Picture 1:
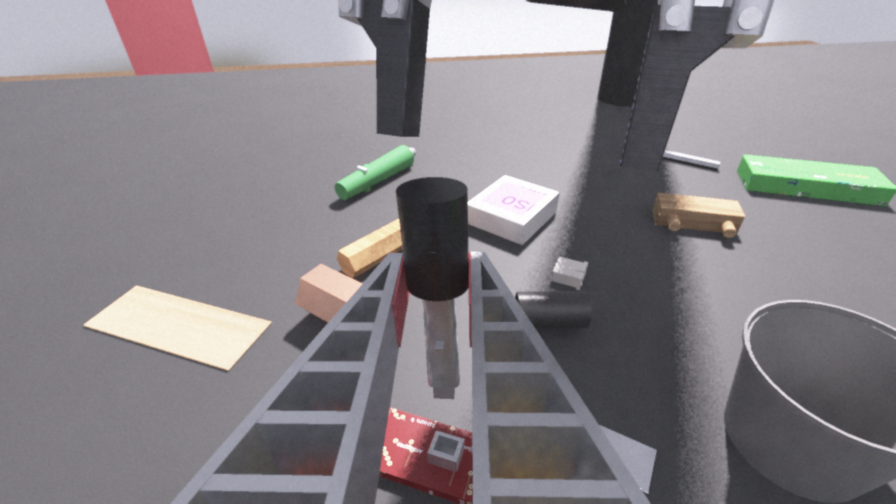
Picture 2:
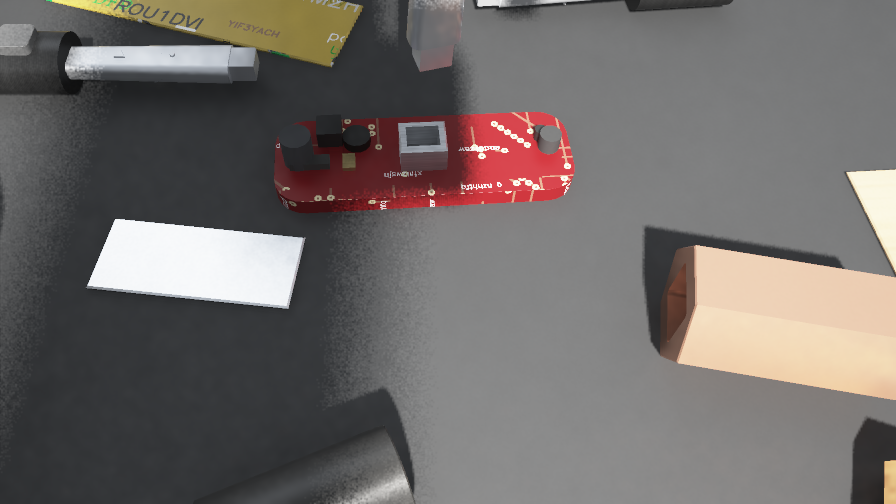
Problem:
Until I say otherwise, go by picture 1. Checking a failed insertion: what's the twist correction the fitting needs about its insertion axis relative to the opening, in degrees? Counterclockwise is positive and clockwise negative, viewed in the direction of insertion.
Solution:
-14°

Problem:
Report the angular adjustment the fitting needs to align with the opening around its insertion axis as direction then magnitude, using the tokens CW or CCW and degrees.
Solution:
CW 14

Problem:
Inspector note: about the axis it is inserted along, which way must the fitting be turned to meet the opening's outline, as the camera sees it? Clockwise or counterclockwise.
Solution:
clockwise

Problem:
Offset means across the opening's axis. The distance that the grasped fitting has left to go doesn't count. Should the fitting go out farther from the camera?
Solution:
No

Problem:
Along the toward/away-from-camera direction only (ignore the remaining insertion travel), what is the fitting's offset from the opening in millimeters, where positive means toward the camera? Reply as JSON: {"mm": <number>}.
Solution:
{"mm": -3.5}

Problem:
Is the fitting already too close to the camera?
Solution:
No

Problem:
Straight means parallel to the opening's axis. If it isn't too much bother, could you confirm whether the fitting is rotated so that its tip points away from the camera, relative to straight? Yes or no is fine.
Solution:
No

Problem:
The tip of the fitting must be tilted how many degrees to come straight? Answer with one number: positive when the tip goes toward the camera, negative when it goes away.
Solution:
-2°

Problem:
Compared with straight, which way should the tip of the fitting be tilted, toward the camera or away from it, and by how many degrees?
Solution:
Away from the camera, 2°

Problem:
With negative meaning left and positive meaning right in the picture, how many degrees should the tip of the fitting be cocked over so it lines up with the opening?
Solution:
-2°

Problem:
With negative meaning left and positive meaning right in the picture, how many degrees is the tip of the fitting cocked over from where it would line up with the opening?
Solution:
2°

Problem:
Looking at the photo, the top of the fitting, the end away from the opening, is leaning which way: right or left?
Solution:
left
